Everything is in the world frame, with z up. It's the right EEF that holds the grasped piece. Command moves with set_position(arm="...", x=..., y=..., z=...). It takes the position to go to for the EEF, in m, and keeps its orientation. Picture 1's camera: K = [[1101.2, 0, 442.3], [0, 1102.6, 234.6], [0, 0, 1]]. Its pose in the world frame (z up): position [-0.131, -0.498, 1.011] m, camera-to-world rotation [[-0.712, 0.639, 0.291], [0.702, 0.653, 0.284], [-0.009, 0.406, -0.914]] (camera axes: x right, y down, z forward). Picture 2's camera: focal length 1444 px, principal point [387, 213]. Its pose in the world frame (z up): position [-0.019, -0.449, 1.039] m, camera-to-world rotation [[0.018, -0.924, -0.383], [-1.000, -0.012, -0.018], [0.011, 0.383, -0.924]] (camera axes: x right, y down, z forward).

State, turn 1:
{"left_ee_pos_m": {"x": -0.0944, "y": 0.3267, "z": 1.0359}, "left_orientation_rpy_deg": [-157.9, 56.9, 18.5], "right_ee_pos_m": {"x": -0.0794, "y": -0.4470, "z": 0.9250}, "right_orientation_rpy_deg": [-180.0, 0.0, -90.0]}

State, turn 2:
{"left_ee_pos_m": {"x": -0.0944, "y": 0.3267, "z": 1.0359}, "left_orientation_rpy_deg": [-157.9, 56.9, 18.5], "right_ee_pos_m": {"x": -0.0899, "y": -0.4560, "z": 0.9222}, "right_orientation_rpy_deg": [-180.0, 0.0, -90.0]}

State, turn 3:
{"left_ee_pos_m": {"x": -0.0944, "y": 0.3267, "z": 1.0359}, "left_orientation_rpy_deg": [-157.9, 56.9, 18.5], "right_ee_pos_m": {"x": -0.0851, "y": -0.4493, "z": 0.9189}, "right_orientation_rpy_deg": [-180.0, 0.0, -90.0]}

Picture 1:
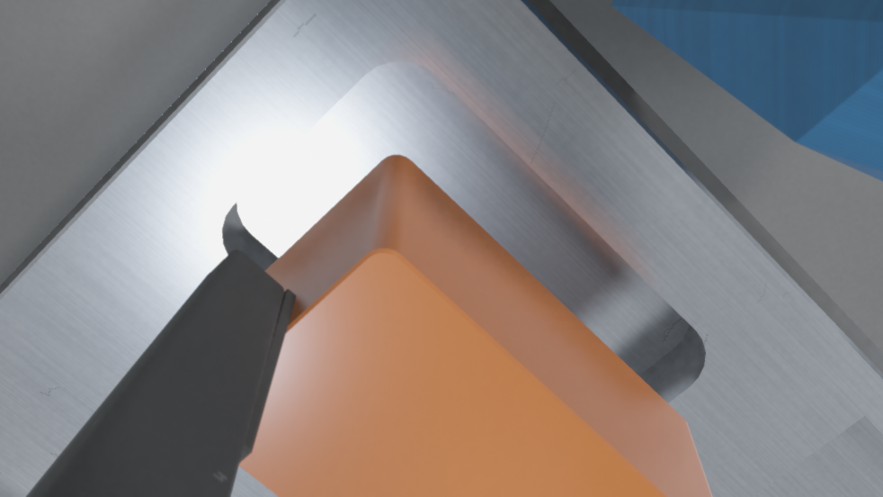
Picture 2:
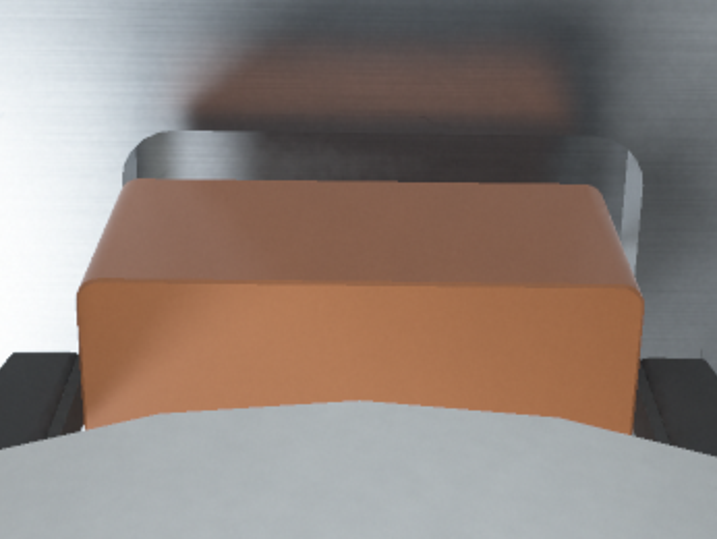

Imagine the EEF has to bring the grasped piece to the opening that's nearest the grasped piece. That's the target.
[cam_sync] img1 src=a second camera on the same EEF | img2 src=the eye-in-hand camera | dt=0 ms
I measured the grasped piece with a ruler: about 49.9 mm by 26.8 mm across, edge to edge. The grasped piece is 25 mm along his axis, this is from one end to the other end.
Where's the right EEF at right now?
{"x": -0.0851, "y": -0.4493, "z": 0.9189}
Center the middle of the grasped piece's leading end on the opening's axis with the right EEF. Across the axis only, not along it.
set_position(arm="right", x=-0.0875, y=-0.4516, z=0.9189)
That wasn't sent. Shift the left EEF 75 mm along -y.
set_position(arm="left", x=-0.0944, y=0.2517, z=1.0359)
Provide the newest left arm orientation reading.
[-157.9, 56.9, 18.5]
